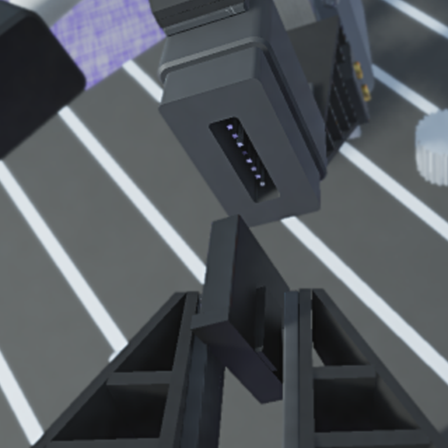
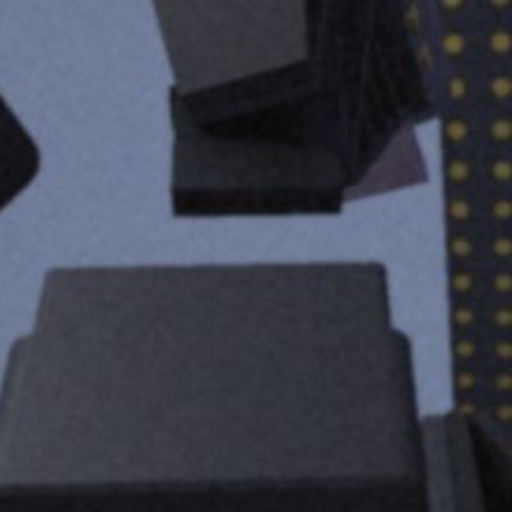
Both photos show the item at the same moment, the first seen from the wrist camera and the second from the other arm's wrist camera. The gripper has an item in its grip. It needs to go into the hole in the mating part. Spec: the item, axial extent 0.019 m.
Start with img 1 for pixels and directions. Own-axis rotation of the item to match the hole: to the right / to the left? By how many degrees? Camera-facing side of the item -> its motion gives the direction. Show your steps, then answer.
Across its leading end, its midline runs from (239, 260) to (266, 252)
Matched to the hole, that would run from (239, 259) to (267, 253)
So it's rolled about 2° to the left
Answer: Right, 2°
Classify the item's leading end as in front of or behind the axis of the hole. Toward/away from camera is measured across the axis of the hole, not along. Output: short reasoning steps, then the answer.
Img 1: leading end at (253, 256), hole at (246, 162)
Img 2: leading end at (257, 203), hole at (222, 323)
Let g be the gap along the axis, d the offset away from img 1's camera, and s the offset to the right in img 1
s ≈ 2.1 mm
In img 1 it looks 14.1 mm out along the axis: 0.69 g + 0.72 d - 0.01 s = 14.1
In img 2 it looks 3.1 mm across the axis (right is positive): 0.85 d + 0.53 s = 3.1
Solving: g = 18.0 mm, d = 2.3 mm
Answer: Behind
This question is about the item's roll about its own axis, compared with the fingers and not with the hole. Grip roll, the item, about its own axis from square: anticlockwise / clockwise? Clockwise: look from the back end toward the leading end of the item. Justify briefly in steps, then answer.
Across its leading end, its midline runs from (239, 260) to (266, 252)
Square in the fingers, that would run from (238, 256) to (268, 256)
So it's rolled about 20° anticlockwise
Answer: Anticlockwise
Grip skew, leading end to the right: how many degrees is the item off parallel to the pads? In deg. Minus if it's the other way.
0
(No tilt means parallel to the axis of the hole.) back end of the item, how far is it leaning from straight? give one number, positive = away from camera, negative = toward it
-2°
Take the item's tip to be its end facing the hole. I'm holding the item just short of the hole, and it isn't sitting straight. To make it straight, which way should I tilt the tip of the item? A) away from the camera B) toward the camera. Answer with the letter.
B
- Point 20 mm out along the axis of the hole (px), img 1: (239, 256)
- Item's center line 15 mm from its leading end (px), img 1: (247, 342)
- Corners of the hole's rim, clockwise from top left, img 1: (206, 124), (237, 115), (281, 196), (254, 203)
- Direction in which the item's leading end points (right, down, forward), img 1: [-0.03, -0.69, 0.72]
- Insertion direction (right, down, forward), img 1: [-0.03, -0.72, 0.69]
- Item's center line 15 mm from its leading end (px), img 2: (255, 119)
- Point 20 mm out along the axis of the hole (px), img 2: (230, 185)
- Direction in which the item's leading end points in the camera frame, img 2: [0.07, 0.71, -0.70]
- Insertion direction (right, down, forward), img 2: [0.03, 0.72, -0.69]
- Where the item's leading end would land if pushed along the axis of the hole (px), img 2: (254, 328)
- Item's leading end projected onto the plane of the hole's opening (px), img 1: (258, 173)
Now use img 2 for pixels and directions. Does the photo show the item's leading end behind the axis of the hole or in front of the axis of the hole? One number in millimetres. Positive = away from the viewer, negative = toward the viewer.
0.6
